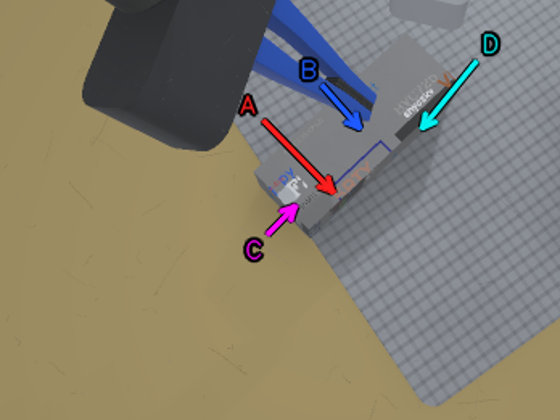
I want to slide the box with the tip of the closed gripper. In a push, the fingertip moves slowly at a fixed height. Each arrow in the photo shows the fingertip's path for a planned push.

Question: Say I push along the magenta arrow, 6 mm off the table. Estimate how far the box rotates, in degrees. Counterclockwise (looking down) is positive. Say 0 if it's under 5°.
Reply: 0
